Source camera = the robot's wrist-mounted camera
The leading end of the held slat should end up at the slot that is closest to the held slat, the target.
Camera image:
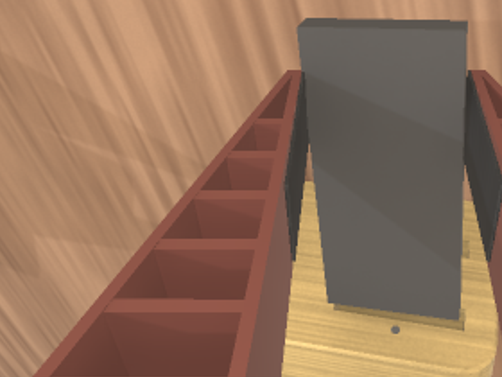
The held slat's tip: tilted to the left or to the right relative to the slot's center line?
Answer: Right
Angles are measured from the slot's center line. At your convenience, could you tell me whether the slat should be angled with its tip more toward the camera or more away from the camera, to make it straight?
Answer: Away
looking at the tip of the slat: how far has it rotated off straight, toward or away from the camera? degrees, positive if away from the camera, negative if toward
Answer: -6°
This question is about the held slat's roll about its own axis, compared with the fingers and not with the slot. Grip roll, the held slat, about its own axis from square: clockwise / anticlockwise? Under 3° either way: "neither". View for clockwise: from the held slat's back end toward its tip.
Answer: Clockwise
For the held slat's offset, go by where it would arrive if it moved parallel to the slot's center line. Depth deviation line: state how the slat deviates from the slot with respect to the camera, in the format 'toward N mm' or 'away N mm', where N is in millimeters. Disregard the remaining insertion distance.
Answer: toward 3 mm
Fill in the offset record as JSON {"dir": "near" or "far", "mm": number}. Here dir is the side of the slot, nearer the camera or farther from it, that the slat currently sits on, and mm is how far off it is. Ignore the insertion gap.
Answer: {"dir": "near", "mm": 3}
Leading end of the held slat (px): [393, 303]
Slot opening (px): [399, 309]
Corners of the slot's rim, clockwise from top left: [338, 288], [465, 308], [464, 331], [332, 309]
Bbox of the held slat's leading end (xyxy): [327, 287, 460, 321]
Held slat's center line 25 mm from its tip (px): [389, 216]
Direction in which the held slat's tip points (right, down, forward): [0.06, 0.89, 0.45]
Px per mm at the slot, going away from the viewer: 3.5
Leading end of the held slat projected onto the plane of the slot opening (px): [393, 318]
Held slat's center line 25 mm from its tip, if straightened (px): [395, 225]
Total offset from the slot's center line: 3 mm
